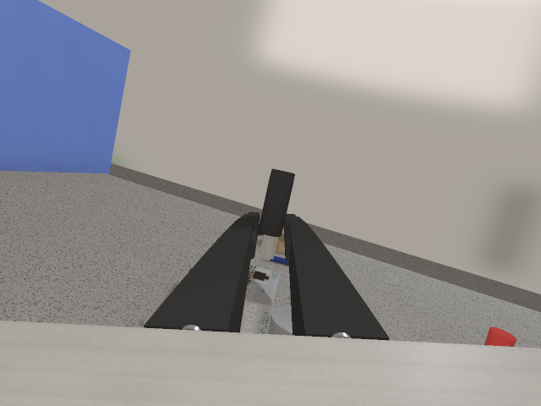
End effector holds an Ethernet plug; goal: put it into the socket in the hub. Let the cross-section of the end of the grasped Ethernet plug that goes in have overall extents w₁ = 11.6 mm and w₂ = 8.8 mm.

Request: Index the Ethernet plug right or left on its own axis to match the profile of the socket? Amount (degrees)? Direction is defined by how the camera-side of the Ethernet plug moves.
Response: 6° left
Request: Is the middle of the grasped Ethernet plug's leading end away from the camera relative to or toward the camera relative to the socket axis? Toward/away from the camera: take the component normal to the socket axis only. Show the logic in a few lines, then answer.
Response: Leading end at [264, 256], socket at [259, 275]
Gap along the axis ≈ 10.0 mm
Pushed straight in, it lands at [260, 272]
Its miss has a component of 3.6 px away from the camera
Scale that way ≈ 0.61 px/mm
Offset = 3.6 / 0.61 = 5.9 mm
So: Away
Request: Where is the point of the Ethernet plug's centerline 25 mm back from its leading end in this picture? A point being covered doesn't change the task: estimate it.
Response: [273, 216]
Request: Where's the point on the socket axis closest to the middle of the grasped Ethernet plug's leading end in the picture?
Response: [263, 259]
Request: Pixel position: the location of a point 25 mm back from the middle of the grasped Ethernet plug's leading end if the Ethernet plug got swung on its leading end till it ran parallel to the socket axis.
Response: [274, 216]
